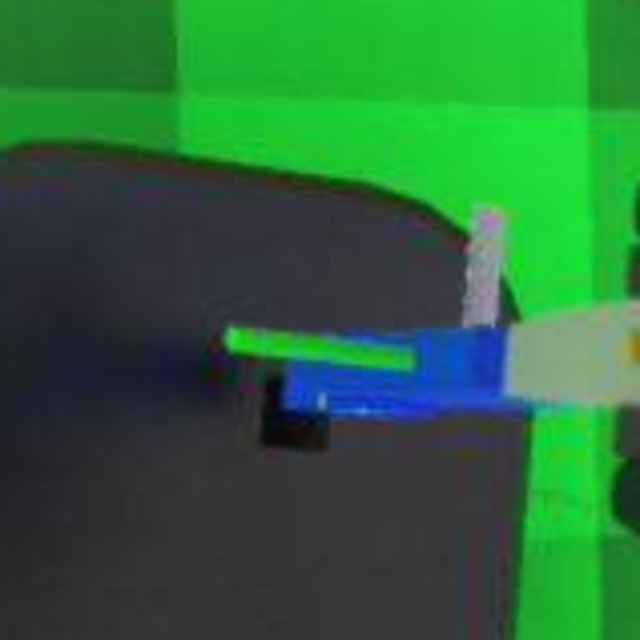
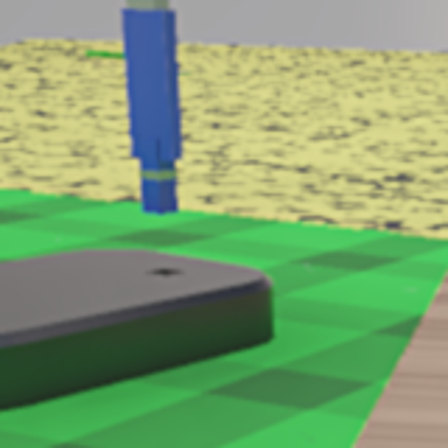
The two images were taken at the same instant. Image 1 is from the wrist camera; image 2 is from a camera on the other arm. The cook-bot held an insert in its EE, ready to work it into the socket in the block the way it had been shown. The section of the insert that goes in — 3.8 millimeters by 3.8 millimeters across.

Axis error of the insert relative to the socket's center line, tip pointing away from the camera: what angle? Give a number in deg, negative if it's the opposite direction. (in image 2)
-1
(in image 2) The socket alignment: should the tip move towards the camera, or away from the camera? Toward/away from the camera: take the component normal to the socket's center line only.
towards
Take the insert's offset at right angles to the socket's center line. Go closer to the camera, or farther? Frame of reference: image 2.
Closer.
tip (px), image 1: (318, 375)
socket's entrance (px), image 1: (297, 413)
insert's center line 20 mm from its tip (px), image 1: (483, 369)
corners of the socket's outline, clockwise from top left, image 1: (266, 372), (334, 380), (328, 452), (259, 446)
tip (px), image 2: (160, 213)
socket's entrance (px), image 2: (165, 272)
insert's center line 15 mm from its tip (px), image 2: (153, 104)
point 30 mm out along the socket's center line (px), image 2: (153, 53)
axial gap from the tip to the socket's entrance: 8 mm
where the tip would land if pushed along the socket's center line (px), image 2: (163, 268)
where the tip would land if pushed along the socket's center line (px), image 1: (262, 376)
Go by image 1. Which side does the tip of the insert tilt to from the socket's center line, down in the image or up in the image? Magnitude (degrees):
0 deg
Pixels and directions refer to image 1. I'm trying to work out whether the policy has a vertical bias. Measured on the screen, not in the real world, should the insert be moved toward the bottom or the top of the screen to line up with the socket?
Bottom
